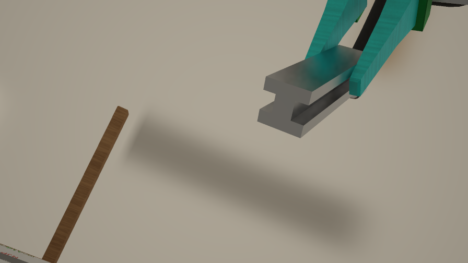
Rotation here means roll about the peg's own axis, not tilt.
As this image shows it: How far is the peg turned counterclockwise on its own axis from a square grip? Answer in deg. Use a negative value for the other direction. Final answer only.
-6
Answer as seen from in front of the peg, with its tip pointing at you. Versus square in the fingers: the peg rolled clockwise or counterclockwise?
clockwise
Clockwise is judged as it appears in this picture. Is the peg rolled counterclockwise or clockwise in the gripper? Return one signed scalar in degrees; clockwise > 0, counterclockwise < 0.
6
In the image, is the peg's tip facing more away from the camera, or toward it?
toward
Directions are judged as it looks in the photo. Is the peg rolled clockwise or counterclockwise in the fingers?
clockwise
